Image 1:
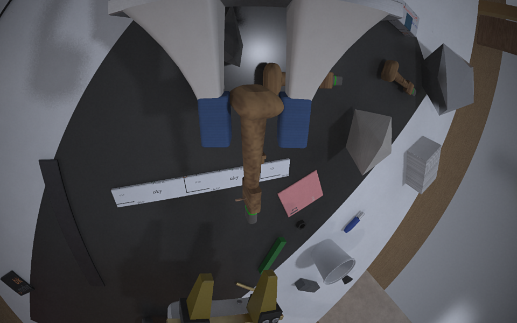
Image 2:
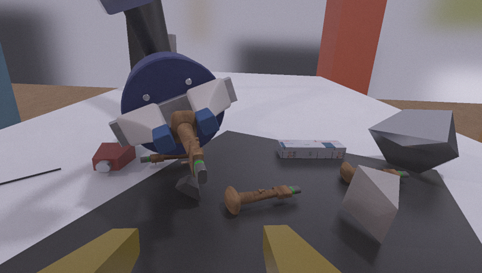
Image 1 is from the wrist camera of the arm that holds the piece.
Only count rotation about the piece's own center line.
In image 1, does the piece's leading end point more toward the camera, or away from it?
away
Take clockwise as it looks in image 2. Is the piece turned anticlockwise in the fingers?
no
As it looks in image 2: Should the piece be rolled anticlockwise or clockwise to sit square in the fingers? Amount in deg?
anticlockwise, 20 degrees
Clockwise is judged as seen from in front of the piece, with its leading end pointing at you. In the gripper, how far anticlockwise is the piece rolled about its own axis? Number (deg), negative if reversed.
-20
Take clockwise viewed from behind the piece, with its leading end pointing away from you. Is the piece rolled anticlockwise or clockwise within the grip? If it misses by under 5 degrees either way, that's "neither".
anticlockwise
